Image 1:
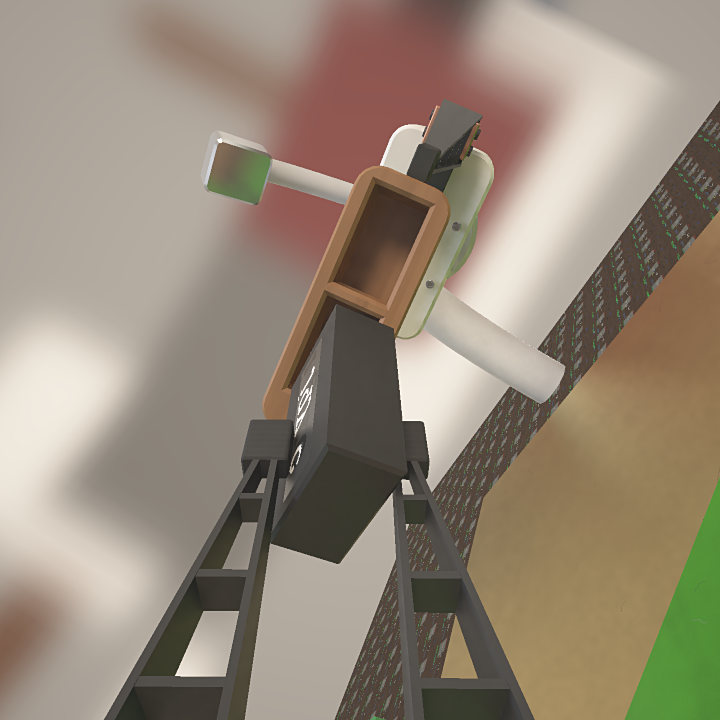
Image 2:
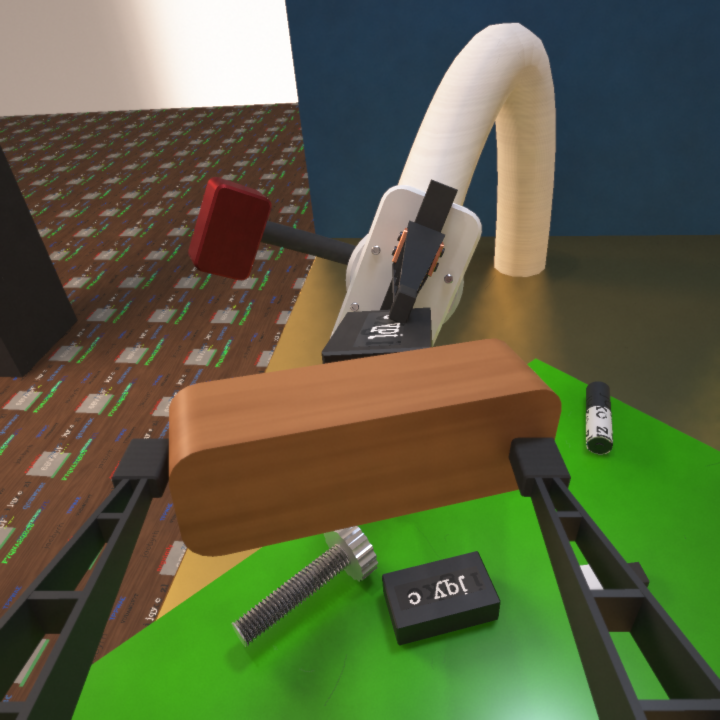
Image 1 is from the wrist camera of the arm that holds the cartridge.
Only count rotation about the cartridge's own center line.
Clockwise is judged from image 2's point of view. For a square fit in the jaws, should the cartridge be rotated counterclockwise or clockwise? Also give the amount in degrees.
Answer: Clockwise, 25 degrees
